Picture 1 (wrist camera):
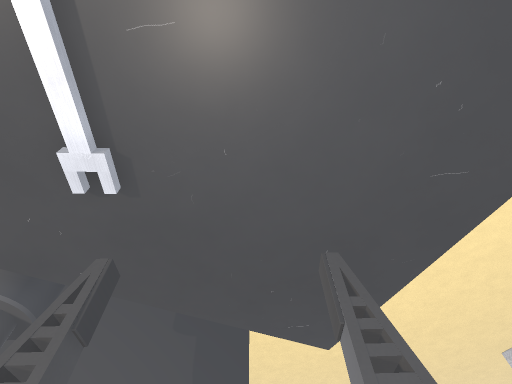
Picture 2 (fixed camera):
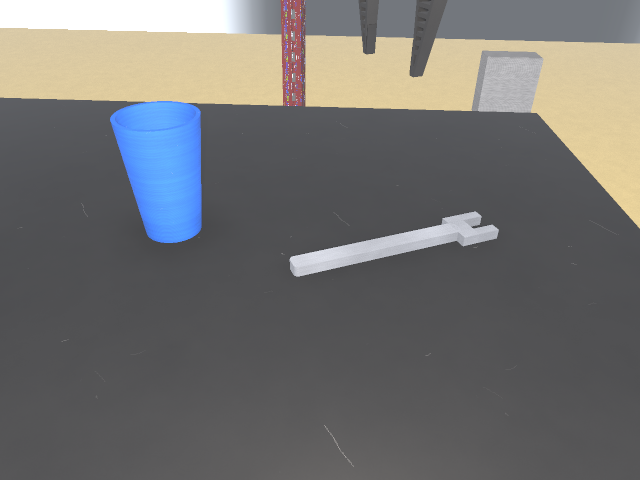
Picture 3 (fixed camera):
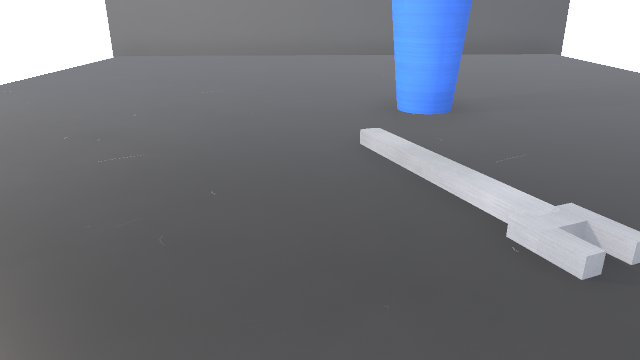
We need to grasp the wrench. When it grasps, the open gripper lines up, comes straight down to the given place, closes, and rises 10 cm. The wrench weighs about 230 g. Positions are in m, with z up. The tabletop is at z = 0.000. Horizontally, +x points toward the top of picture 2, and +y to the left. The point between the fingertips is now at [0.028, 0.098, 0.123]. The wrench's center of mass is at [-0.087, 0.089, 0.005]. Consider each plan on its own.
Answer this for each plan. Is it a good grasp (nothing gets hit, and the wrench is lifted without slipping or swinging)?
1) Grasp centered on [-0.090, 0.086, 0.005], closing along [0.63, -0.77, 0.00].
No.
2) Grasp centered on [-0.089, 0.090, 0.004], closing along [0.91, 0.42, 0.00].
Yes.
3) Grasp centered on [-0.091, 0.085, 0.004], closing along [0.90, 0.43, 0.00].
Yes.
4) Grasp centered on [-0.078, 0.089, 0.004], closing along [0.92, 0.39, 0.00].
Yes.
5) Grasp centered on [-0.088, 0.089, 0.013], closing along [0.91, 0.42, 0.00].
No.
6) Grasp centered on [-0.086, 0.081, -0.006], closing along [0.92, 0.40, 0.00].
No.
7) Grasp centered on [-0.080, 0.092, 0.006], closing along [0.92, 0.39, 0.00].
Yes.
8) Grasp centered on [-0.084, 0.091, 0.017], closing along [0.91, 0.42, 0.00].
No.
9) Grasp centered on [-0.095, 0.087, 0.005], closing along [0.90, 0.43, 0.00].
Yes.
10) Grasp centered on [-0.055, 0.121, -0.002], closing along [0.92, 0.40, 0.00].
No.
